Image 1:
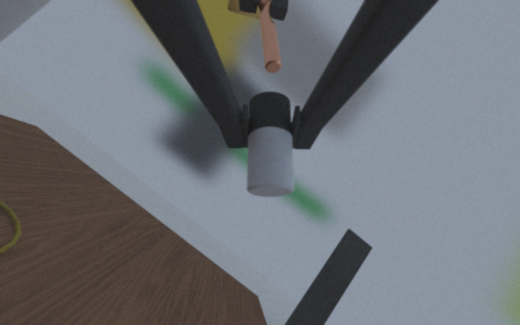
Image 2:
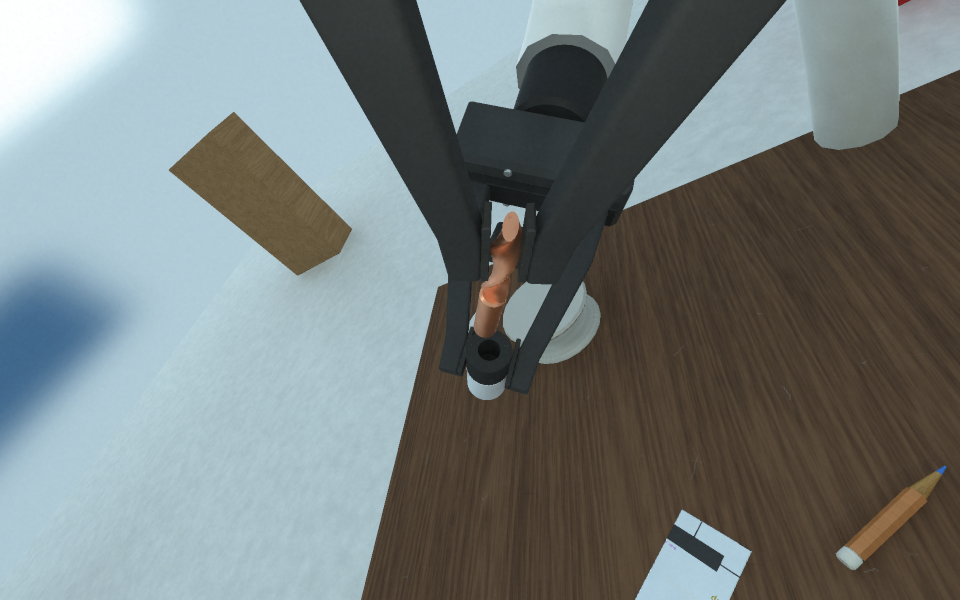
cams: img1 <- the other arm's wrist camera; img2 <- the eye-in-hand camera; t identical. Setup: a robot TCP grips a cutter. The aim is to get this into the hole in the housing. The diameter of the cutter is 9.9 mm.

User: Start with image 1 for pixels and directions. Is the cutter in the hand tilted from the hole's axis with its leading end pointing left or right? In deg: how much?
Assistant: right, 5°

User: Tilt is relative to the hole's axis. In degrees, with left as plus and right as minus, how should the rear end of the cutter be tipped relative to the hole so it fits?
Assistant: -5°

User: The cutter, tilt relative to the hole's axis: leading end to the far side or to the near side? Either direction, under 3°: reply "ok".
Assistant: ok

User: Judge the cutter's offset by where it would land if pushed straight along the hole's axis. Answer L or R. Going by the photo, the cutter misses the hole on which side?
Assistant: R

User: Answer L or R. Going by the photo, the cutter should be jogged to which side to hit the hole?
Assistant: L
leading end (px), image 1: (273, 68)
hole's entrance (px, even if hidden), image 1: (269, 104)
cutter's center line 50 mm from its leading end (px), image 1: (266, 12)
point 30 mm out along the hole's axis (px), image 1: (269, 61)
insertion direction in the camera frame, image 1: [-0.01, 0.94, -0.35]
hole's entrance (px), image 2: (489, 350)
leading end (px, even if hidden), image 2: (484, 327)
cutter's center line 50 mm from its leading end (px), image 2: (499, 271)
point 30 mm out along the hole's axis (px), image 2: (491, 323)
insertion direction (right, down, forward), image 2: [-0.01, 0.48, 0.88]
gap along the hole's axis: 0.0258 m
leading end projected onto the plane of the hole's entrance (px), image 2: (483, 350)
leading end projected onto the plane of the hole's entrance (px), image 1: (274, 104)

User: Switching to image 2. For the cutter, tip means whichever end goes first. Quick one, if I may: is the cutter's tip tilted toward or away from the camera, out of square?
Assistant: Away

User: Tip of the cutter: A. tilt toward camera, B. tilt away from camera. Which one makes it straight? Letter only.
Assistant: A
